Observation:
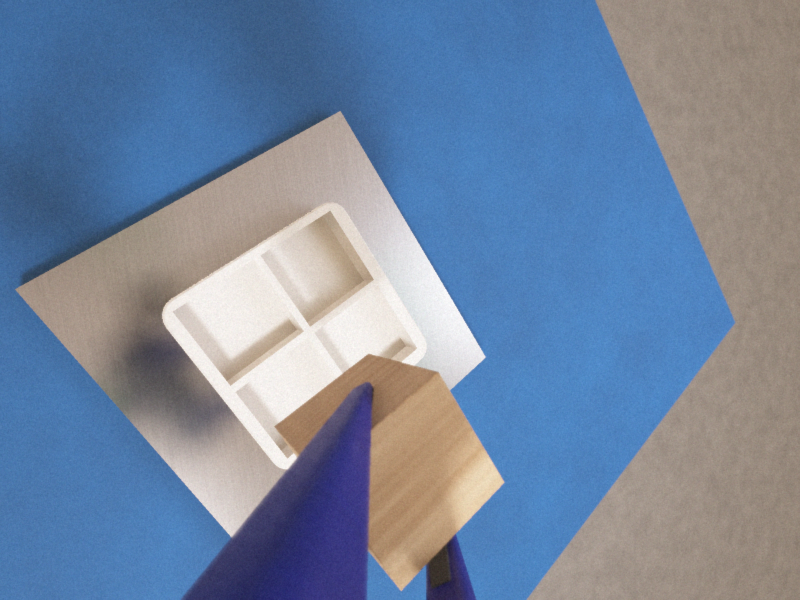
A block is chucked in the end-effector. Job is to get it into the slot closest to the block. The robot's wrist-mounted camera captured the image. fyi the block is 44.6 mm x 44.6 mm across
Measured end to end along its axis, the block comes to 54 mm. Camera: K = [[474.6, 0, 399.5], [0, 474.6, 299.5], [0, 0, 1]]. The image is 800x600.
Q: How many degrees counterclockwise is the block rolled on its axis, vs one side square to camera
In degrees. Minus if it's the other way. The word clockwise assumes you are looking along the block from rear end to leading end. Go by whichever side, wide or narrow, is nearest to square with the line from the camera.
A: -18.4
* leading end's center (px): [353, 432]
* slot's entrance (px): [297, 397]
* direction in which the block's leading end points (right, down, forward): [-0.45, 0.00, 0.89]
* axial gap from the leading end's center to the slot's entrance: 80.1 mm
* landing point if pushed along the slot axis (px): [300, 395]
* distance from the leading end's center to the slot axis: 1.6 mm
